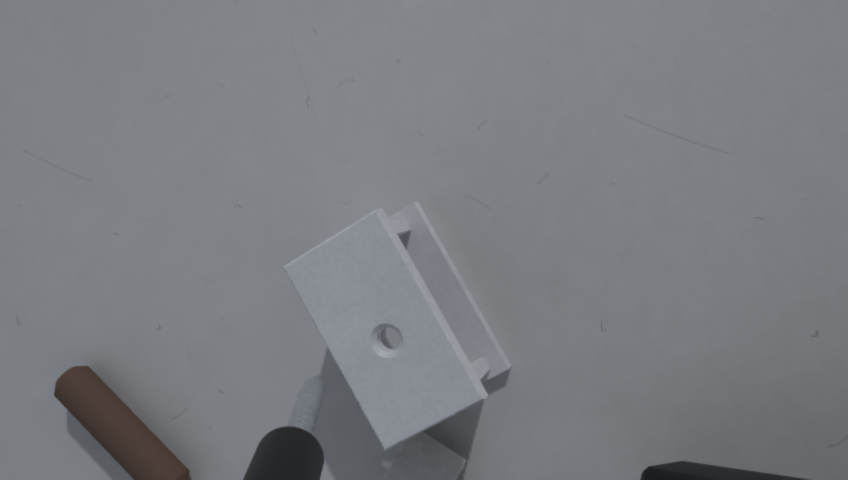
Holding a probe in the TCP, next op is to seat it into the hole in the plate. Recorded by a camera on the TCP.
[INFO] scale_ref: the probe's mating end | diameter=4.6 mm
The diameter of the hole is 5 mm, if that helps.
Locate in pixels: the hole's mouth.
[386, 340]

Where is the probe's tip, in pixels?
[318, 376]

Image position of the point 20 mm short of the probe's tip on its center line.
[304, 415]

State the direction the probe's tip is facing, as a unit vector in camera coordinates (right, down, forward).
[0.00, -0.18, 0.98]

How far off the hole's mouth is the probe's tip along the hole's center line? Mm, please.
1.8 mm

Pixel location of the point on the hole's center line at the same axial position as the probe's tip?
[383, 342]

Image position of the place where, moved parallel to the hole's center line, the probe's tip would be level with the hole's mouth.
[321, 374]

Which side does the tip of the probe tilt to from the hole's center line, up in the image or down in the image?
up

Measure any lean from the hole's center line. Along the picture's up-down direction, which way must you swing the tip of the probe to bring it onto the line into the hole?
Downward

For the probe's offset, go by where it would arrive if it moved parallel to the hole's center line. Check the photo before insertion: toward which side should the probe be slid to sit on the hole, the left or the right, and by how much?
The right, 13.9 mm

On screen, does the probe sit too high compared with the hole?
No
